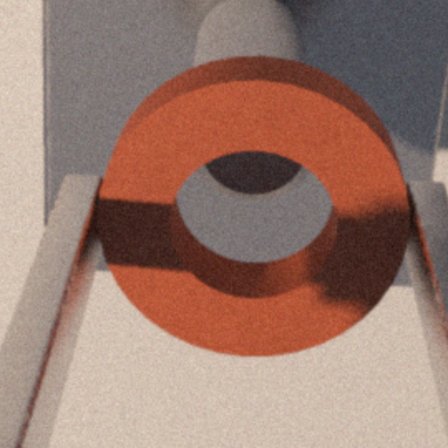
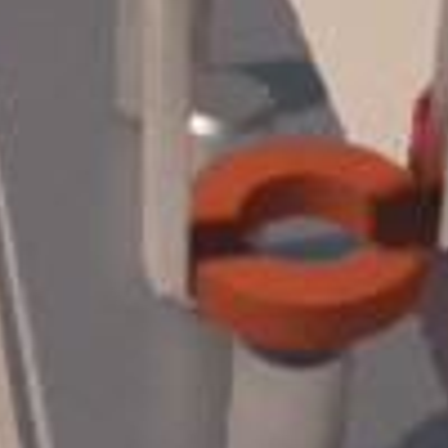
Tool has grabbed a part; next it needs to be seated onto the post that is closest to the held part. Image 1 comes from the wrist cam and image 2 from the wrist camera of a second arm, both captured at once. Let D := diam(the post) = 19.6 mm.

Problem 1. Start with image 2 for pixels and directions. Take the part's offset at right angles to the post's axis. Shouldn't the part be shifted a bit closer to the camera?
No
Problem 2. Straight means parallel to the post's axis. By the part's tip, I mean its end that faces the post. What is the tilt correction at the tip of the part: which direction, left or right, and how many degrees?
Left, 2°
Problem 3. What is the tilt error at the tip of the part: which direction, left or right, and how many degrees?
Right, 2°
